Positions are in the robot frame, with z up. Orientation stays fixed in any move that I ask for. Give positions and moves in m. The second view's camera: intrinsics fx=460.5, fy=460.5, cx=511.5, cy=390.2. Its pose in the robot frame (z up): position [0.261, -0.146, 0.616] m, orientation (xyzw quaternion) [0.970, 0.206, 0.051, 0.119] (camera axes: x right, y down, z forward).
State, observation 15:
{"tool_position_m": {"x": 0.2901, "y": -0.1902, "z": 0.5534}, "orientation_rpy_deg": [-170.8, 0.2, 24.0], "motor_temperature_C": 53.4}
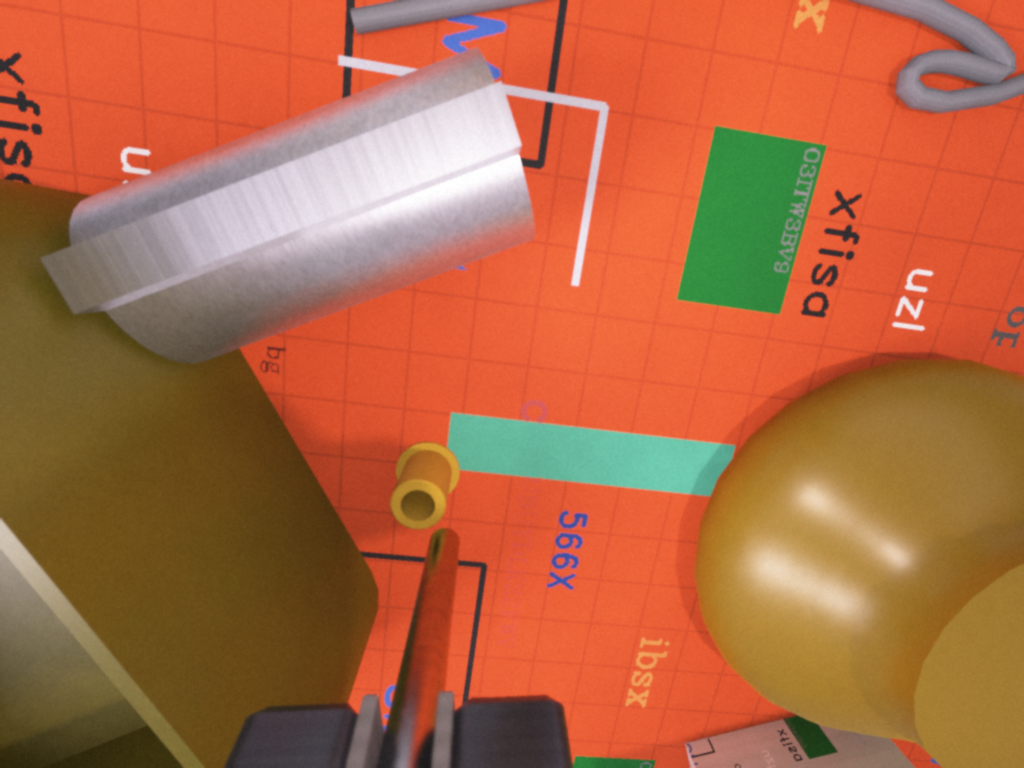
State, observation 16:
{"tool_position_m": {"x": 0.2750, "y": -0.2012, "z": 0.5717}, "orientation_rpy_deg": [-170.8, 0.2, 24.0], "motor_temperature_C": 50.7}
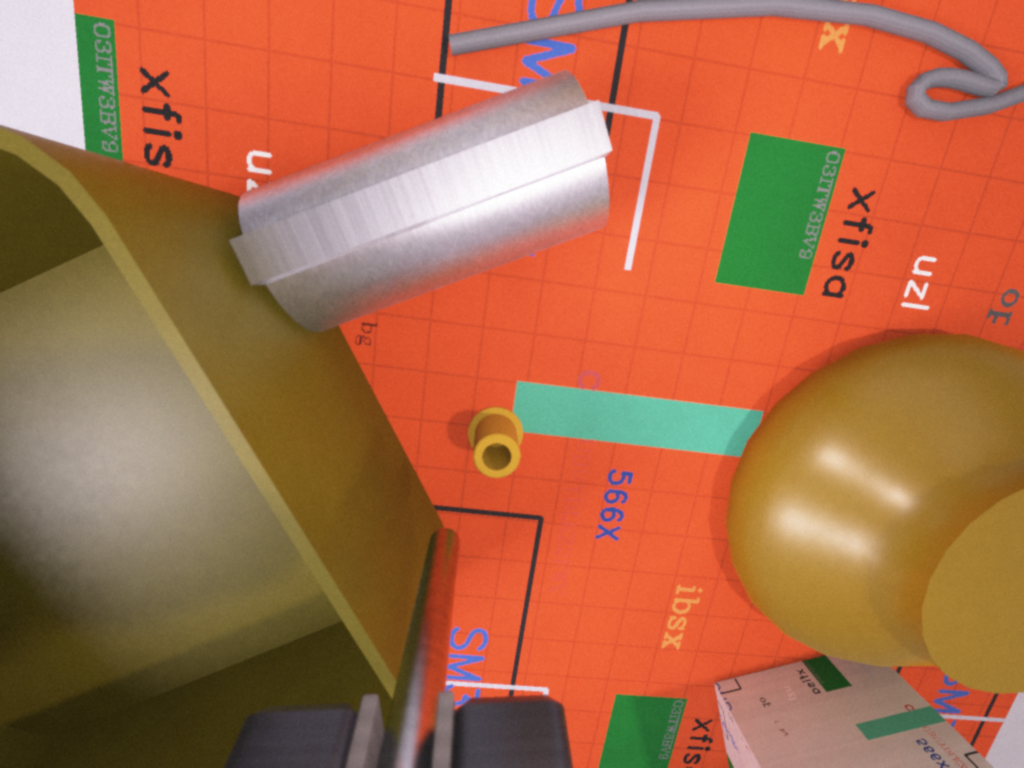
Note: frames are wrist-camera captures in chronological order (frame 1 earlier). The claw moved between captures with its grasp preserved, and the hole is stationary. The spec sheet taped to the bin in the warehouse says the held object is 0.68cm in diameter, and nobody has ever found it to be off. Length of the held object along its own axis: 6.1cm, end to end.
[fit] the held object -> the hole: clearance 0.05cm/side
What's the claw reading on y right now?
-0.2012
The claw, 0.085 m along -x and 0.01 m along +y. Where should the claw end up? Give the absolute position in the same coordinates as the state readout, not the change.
{"x": 0.1900, "y": -0.1912, "z": 0.5717}
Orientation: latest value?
[-170.8, 0.2, 24.0]
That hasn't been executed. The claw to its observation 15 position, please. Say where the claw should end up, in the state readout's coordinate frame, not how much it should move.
{"x": 0.2901, "y": -0.1902, "z": 0.5534}
